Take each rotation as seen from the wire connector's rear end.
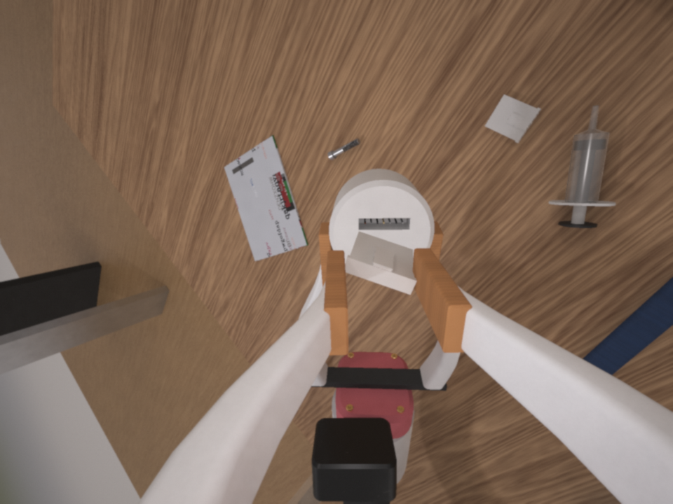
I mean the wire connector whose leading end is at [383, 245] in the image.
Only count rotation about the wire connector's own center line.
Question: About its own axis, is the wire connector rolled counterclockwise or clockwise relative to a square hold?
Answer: Clockwise

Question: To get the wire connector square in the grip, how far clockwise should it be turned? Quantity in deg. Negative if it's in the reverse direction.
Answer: -17
